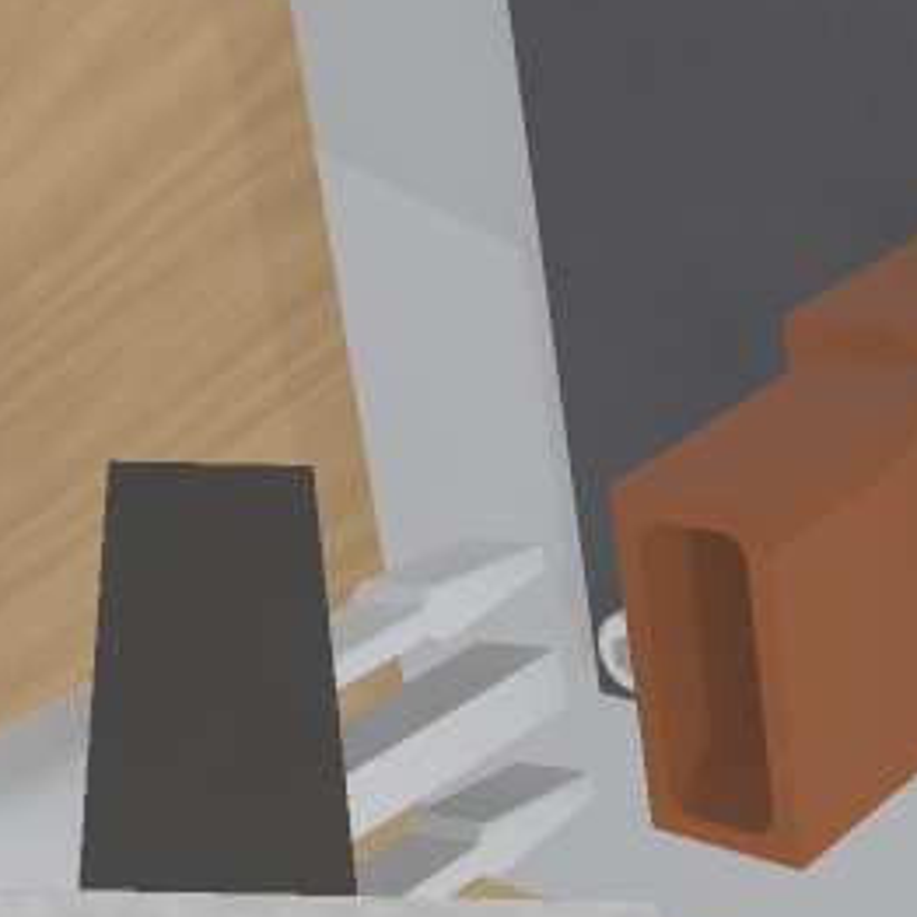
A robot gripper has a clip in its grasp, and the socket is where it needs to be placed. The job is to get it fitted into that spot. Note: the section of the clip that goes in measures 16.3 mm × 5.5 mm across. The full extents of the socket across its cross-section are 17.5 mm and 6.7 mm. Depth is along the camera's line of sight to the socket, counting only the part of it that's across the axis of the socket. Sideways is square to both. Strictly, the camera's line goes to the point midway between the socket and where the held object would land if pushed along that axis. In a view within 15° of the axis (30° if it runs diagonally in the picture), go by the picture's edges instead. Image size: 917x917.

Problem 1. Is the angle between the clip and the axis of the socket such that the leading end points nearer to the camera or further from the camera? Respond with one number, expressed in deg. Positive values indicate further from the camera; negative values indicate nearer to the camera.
+2
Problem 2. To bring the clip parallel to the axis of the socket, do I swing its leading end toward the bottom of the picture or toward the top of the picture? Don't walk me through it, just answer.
Up
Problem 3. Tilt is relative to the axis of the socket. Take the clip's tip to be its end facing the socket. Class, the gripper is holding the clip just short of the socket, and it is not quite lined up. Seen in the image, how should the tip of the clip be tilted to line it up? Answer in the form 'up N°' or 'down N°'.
up 2°
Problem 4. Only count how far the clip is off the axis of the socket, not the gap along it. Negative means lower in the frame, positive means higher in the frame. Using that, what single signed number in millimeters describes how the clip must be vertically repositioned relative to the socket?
-6 mm
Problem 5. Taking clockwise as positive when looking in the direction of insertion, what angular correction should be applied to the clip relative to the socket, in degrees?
8°
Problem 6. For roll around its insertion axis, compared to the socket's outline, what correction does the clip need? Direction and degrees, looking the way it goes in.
Clockwise 8°
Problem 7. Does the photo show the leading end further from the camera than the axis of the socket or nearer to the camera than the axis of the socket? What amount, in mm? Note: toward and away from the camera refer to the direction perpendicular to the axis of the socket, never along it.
7 mm further
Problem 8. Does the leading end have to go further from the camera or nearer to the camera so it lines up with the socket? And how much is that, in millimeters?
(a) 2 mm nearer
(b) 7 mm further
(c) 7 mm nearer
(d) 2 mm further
c
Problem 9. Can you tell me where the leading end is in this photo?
(528, 669)
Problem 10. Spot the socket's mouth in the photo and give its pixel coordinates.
(705, 679)
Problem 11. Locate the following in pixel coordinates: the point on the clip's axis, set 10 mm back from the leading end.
(406, 743)
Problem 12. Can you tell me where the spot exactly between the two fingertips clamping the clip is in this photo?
(197, 853)
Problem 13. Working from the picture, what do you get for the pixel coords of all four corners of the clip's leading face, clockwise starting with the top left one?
(461, 539), (540, 542), (596, 799), (518, 788)
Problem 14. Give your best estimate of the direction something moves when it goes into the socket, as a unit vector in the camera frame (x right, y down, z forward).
[0.70, -0.40, 0.60]
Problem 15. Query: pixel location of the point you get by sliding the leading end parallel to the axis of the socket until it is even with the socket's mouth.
(560, 647)
